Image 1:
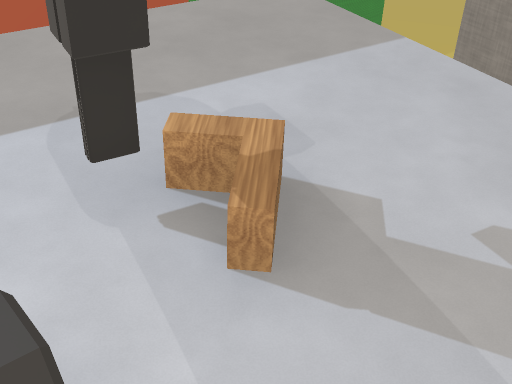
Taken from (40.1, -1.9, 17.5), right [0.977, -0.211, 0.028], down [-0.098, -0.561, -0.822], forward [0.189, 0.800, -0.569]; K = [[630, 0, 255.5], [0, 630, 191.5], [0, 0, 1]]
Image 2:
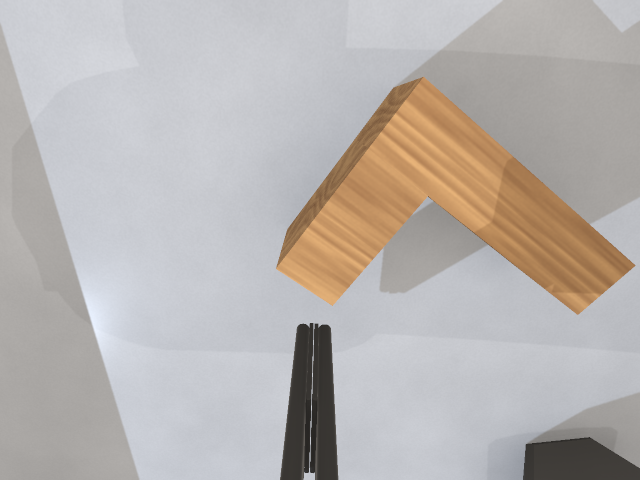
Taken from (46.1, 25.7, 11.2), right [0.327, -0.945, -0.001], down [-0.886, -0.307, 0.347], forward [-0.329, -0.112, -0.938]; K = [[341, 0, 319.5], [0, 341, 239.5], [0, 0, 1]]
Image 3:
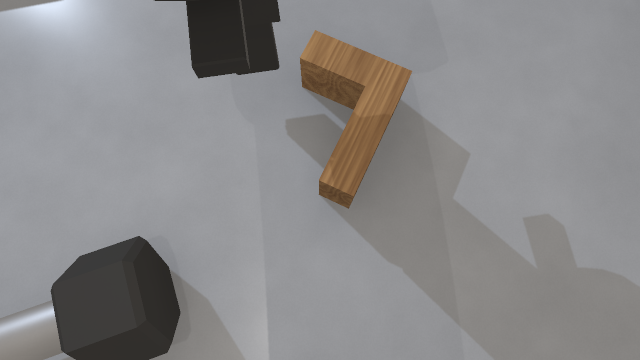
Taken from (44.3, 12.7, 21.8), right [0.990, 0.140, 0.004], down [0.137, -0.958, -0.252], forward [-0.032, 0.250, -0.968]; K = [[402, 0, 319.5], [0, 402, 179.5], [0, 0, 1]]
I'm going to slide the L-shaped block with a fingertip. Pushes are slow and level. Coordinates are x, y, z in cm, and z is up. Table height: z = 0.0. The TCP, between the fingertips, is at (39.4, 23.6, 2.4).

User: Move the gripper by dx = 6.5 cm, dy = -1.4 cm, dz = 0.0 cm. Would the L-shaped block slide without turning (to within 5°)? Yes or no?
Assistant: No

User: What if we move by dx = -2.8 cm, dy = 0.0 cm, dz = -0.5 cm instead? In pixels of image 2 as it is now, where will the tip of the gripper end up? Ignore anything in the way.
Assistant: (288, 404)
